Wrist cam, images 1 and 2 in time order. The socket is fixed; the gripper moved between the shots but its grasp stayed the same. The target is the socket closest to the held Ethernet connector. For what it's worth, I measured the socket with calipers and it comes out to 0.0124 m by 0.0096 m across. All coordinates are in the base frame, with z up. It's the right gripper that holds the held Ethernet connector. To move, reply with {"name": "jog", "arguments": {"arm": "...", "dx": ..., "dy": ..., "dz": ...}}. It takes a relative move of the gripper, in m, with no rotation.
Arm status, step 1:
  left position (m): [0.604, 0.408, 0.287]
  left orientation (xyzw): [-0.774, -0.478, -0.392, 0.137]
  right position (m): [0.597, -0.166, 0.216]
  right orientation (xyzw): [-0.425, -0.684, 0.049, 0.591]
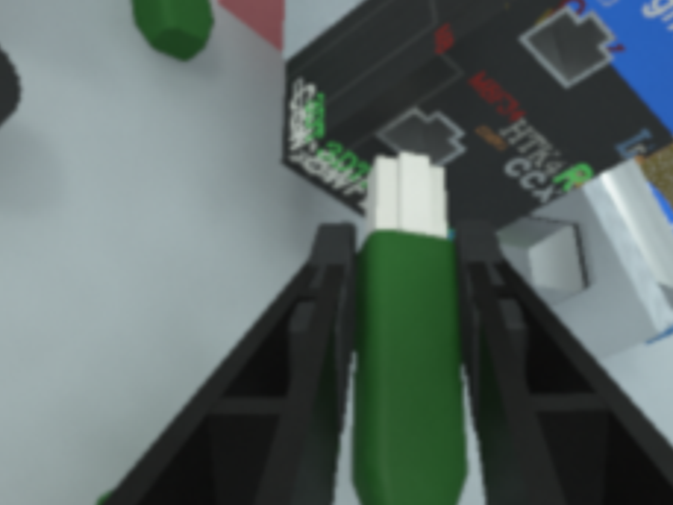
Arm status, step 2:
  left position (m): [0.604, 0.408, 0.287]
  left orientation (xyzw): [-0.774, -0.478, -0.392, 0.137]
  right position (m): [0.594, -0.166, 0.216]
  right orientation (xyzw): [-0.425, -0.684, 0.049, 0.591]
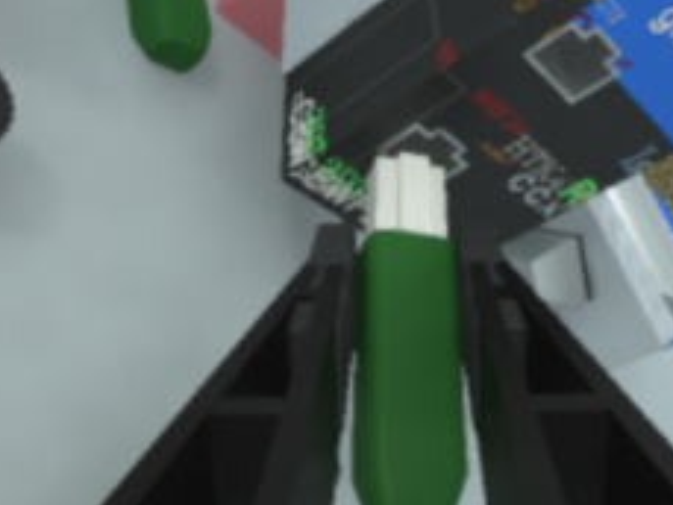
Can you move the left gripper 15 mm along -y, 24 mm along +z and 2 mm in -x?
{"name": "jog", "arguments": {"arm": "left", "dx": -0.002, "dy": -0.015, "dz": 0.024}}
